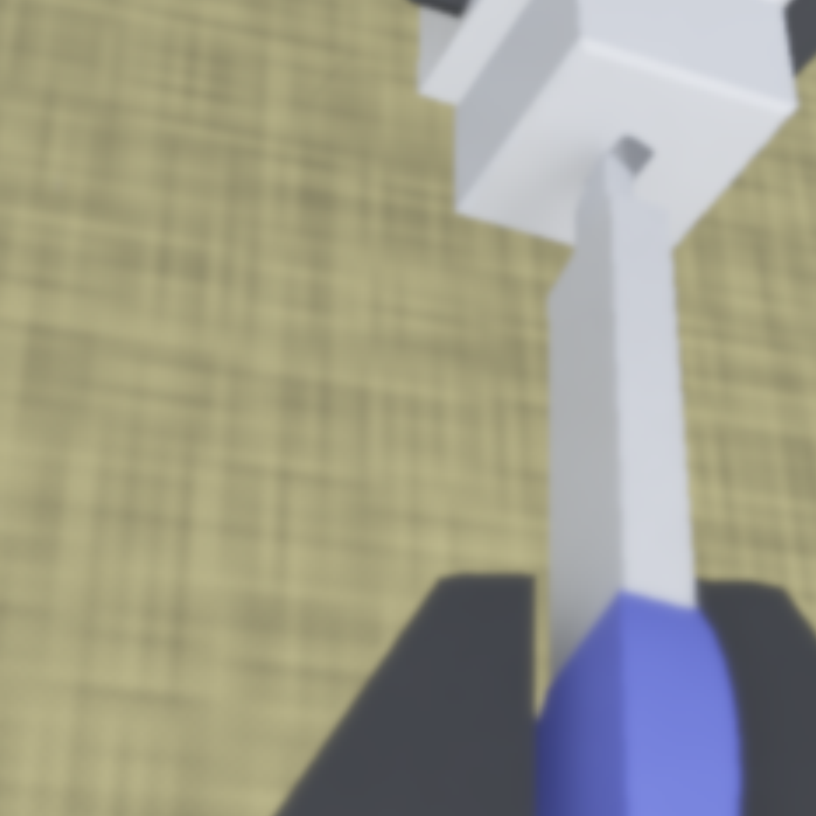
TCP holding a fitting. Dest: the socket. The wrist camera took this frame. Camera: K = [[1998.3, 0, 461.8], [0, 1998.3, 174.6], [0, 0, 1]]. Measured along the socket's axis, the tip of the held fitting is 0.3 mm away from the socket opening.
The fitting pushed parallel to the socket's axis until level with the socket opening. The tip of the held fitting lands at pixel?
[604, 158]

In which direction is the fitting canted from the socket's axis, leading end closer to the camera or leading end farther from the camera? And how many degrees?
9° farther

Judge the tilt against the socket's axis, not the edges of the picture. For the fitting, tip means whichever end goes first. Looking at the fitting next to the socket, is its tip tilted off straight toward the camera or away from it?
Its tip is tilted off away from the camera.

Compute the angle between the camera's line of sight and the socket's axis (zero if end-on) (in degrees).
50

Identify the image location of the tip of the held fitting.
[604, 162]

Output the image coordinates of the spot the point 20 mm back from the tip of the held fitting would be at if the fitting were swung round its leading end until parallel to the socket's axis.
[628, 502]

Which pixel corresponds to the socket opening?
[621, 166]

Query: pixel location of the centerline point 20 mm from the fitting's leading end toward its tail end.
[614, 463]

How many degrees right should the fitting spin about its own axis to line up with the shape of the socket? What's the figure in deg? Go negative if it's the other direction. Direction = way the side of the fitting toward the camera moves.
4

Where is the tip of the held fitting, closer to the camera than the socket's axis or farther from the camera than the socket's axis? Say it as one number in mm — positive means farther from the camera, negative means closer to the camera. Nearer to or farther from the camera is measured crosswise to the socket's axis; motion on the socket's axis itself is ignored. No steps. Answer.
-0.7

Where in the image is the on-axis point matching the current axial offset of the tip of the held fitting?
[621, 170]
